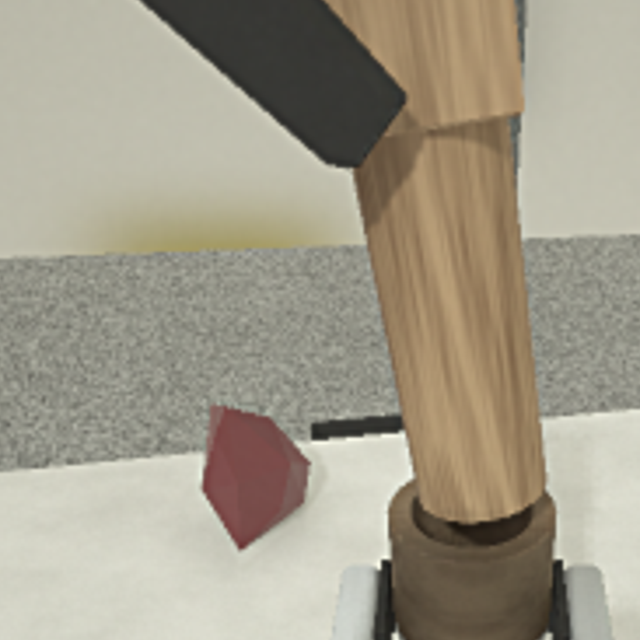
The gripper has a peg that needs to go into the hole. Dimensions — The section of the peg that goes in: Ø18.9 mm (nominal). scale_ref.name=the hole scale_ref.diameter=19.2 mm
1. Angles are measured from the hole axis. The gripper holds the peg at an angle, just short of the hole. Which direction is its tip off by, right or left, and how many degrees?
Right, 8 degrees

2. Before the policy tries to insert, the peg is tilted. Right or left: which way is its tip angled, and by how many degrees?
Right, 8 degrees

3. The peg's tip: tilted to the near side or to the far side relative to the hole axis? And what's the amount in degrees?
3° to the near side

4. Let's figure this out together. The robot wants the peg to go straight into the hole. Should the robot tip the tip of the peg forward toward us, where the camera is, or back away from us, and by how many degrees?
Back away from us, 3 degrees.

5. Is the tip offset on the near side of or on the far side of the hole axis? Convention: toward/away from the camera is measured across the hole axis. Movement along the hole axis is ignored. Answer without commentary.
Near side

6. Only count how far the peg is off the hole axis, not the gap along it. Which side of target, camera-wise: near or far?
Near.

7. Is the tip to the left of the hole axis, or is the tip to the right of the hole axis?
Right

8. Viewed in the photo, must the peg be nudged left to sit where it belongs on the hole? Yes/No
Yes

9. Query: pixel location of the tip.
(482, 485)

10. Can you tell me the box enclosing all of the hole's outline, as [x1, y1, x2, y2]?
[410, 474, 533, 547]

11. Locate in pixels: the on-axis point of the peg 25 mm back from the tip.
(456, 320)

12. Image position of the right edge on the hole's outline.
(534, 509)

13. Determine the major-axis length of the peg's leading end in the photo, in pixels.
129

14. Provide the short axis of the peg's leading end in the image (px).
67

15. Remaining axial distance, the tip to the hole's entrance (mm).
8 mm

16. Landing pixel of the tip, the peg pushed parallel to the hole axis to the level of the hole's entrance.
(481, 528)

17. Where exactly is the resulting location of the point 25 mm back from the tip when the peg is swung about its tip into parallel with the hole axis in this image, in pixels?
(483, 323)
